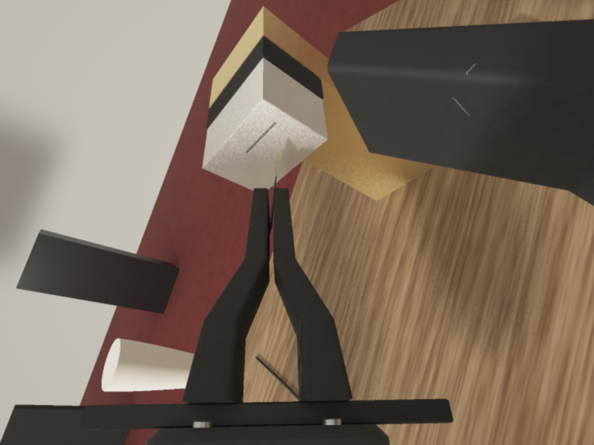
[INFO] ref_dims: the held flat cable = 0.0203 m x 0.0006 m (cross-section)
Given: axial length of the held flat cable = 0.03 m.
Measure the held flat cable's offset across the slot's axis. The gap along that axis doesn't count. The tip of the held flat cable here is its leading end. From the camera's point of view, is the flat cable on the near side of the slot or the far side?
The far side.
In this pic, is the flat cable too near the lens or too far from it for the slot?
Too far
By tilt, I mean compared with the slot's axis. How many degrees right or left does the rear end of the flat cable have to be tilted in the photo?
5.3° right.
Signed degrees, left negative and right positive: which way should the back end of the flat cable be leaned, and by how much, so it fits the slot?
+5.3°
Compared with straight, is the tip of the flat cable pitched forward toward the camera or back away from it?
The tip is pitched forward toward the camera.
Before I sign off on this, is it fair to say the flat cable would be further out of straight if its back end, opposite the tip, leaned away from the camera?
Yes
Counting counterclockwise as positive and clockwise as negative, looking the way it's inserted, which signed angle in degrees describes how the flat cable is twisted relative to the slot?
33.1°
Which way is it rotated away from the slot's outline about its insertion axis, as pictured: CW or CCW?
CCW
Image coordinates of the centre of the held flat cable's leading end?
[276, 162]
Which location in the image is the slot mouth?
[260, 138]
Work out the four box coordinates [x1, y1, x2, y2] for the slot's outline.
[245, 122, 277, 153]
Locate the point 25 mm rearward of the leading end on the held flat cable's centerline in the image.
[271, 219]
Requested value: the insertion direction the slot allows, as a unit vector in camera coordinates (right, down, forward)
[-0.04, -0.84, 0.54]
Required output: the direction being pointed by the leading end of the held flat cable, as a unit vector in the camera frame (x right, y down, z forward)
[0.08, -0.97, 0.22]
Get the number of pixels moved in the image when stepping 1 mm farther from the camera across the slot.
1.8
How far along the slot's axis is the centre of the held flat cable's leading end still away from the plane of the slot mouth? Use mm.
5.7 mm
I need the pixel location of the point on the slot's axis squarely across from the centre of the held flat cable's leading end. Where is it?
[260, 148]
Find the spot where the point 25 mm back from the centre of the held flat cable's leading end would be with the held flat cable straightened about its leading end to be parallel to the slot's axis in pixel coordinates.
[277, 210]
